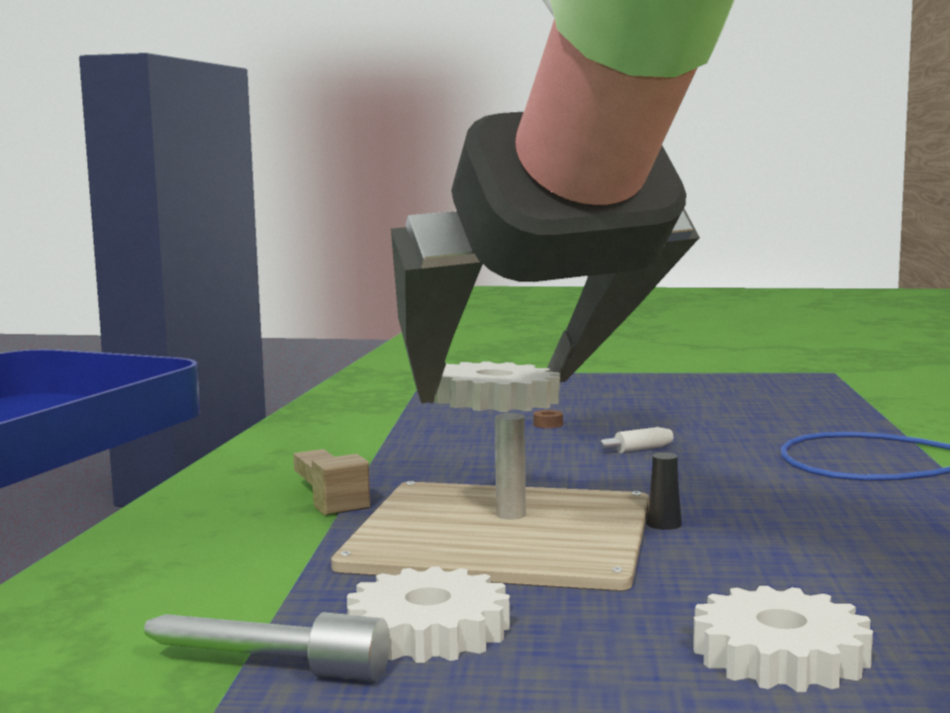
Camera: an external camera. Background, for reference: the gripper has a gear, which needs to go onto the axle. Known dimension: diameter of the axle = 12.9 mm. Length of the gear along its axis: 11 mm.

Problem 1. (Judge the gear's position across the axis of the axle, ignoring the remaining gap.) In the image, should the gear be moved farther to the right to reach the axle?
Yes

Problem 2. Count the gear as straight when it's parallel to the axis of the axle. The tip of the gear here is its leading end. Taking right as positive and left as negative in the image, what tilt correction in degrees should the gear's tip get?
3°

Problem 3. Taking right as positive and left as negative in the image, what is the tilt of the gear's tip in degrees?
-3°

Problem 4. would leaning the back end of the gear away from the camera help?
no
